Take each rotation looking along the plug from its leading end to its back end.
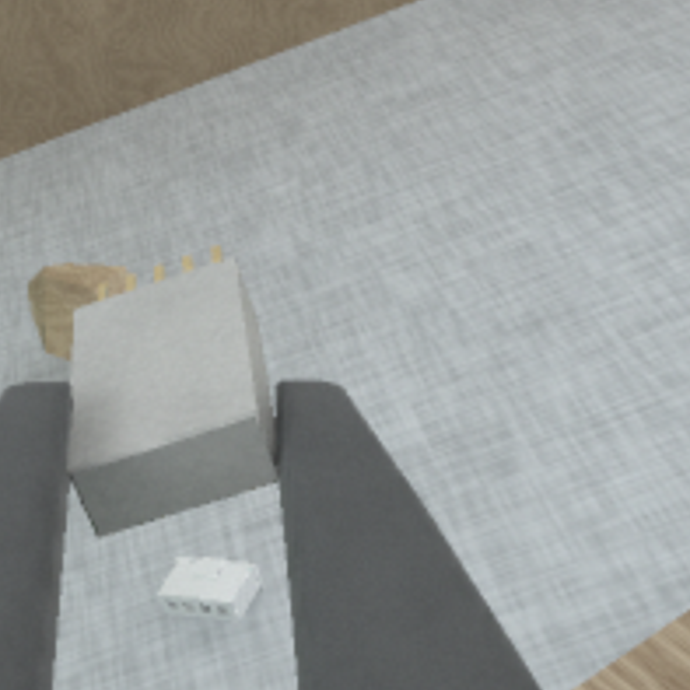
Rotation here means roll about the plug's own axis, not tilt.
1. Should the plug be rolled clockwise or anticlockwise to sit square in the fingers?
anticlockwise
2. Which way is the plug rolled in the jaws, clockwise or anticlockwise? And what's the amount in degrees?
clockwise, 19°
